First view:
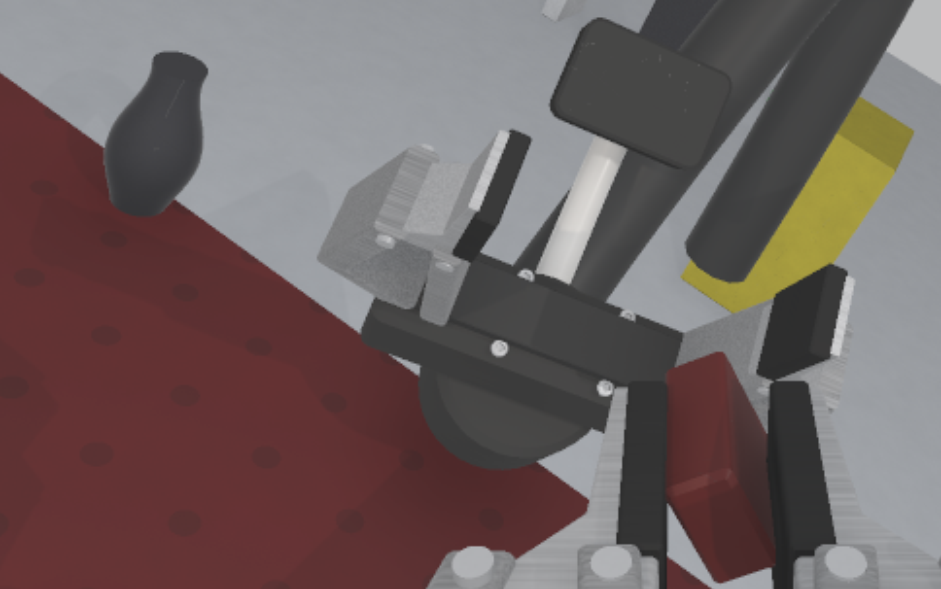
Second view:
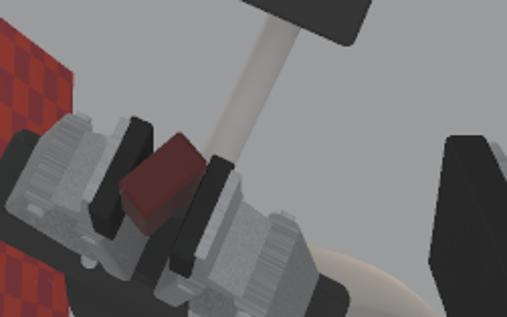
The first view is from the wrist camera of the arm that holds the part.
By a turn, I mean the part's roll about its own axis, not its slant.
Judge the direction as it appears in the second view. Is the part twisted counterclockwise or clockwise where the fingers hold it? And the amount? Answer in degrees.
clockwise, 24.2 degrees

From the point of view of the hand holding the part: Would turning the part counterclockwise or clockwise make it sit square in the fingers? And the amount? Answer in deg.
clockwise, 24.2 degrees

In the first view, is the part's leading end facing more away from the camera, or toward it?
away
